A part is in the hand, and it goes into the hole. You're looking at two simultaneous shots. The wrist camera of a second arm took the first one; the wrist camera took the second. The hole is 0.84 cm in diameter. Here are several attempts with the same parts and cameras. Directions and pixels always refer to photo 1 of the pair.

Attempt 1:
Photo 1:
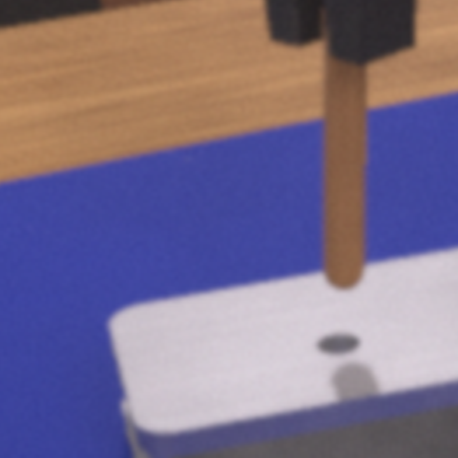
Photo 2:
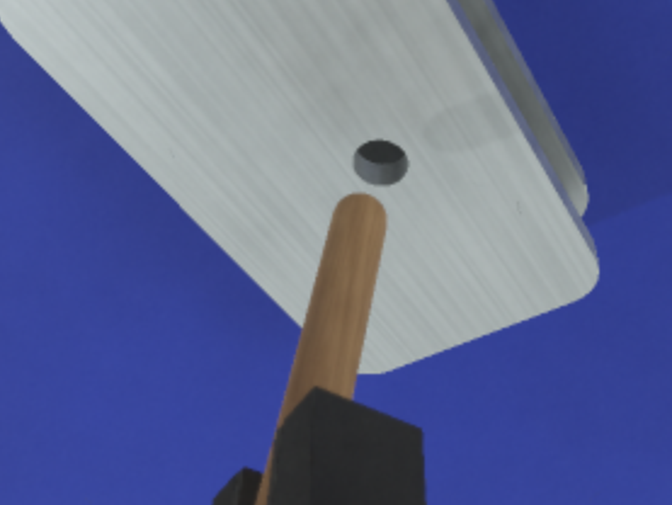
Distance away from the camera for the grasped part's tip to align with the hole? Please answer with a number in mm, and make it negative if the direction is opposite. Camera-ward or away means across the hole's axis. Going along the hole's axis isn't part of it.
-1.4
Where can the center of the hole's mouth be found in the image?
(338, 344)
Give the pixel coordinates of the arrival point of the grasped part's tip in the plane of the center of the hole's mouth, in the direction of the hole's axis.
(347, 339)
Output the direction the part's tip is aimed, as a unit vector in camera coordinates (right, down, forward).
[0.02, 0.91, 0.40]

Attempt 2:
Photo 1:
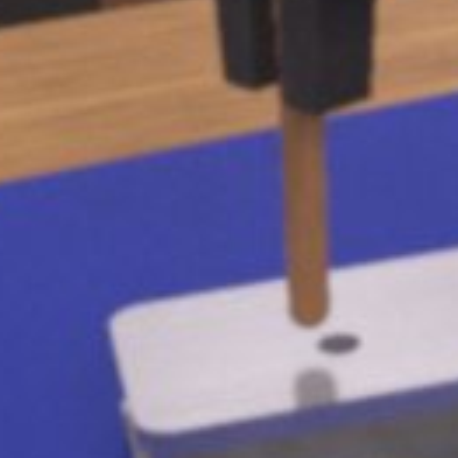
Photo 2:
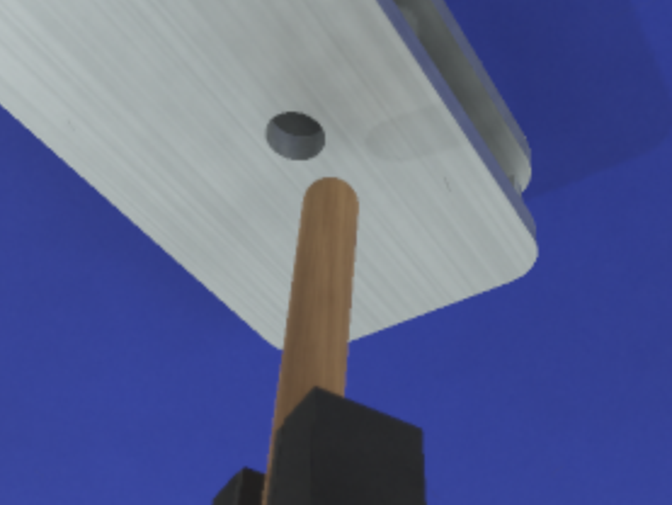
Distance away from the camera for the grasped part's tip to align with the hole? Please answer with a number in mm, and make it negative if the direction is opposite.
+3.8
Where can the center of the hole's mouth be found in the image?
(338, 344)
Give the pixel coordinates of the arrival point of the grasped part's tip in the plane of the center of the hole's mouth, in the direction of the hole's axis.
(312, 356)
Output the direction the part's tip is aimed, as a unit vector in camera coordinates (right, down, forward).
[0.06, 0.88, 0.48]

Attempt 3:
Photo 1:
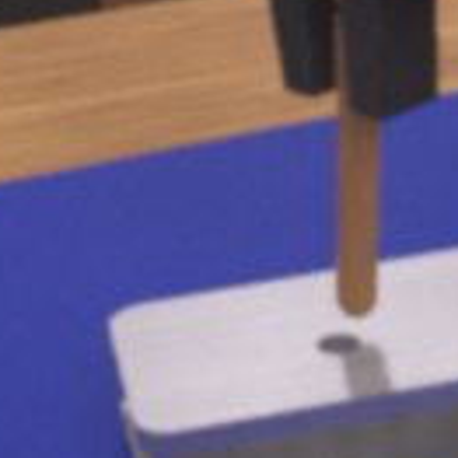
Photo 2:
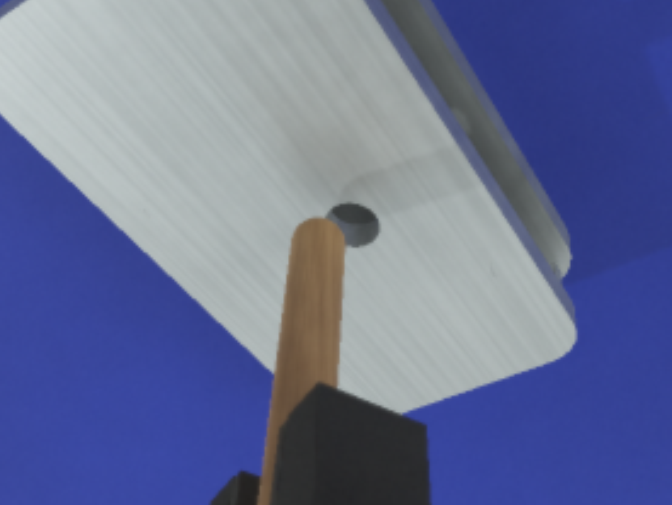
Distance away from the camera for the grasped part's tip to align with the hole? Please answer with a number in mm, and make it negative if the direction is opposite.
-3.1
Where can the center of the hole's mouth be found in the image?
(338, 344)
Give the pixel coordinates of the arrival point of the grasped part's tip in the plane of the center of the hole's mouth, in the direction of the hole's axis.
(357, 334)
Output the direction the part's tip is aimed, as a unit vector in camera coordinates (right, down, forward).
[0.03, 0.83, 0.56]

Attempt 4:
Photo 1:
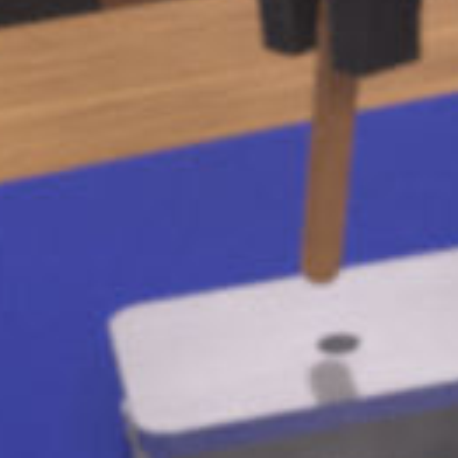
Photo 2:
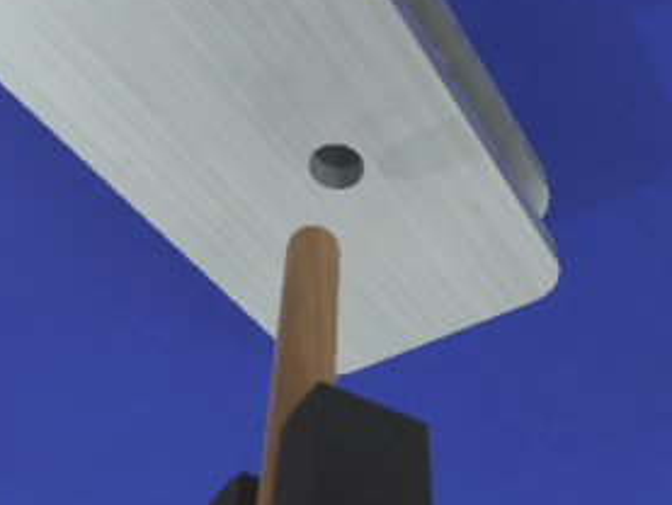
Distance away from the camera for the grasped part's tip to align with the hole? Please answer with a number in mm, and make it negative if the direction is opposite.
-4.0
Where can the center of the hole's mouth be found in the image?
(338, 344)
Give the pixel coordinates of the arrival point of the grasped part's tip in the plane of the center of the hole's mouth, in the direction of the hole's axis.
(323, 335)
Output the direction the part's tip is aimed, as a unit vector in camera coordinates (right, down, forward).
[-0.04, 0.84, 0.54]

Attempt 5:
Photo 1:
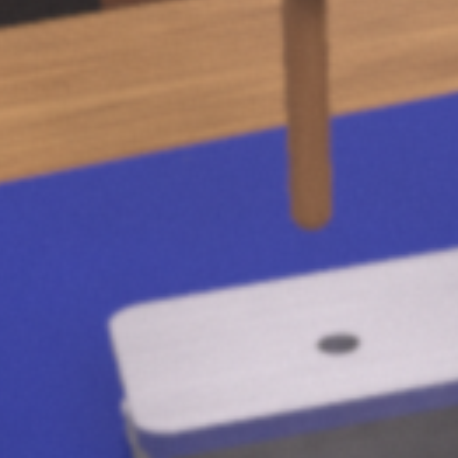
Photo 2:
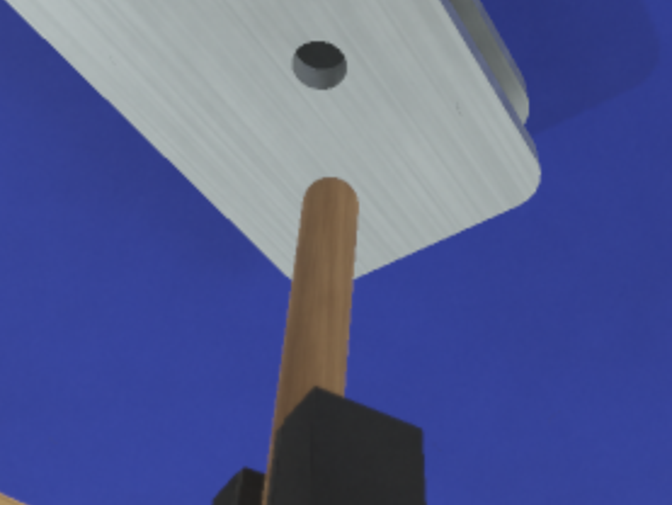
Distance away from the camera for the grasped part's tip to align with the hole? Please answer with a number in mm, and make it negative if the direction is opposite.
+1.2
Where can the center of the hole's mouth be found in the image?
(338, 344)
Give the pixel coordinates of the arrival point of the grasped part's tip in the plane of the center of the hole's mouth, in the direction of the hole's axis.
(322, 348)
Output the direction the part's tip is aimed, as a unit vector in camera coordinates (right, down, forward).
[0.06, 0.90, 0.43]

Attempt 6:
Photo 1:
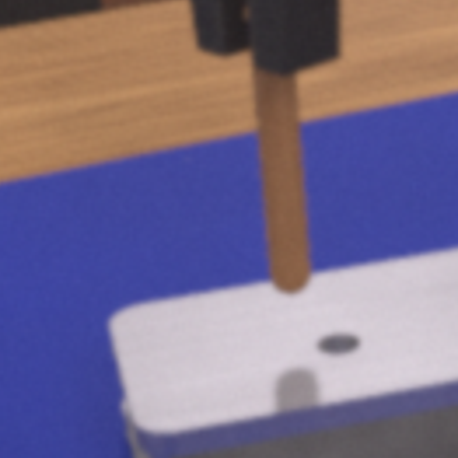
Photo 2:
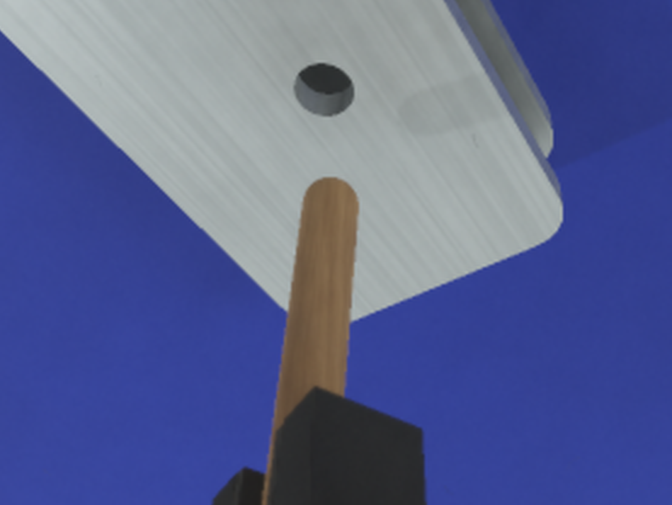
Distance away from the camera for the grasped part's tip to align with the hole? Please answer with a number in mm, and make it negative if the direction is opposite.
-1.6
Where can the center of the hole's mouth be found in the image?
(338, 344)
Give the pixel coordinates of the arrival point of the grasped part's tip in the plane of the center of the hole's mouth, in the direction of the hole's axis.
(296, 343)
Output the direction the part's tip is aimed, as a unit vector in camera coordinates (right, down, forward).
[0.09, 0.89, 0.45]
